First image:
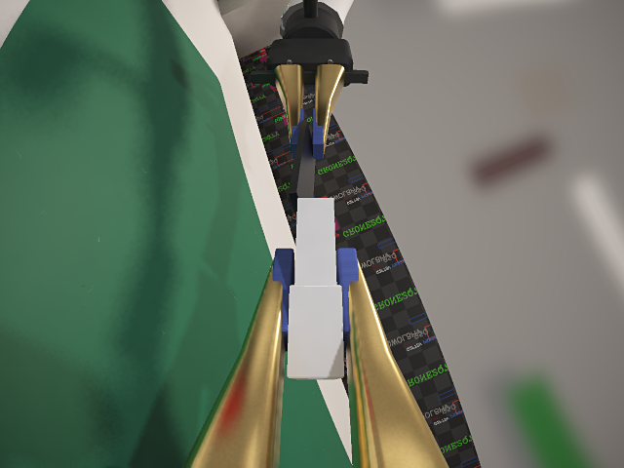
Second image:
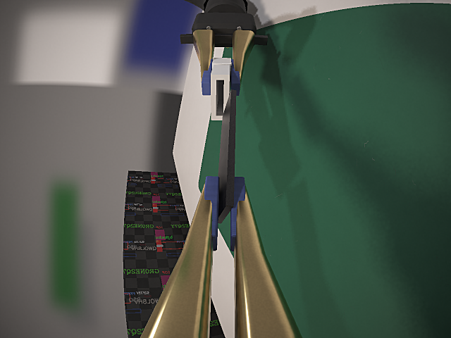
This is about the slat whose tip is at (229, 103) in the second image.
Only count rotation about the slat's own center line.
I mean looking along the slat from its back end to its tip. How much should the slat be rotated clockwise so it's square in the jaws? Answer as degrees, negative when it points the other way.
-12
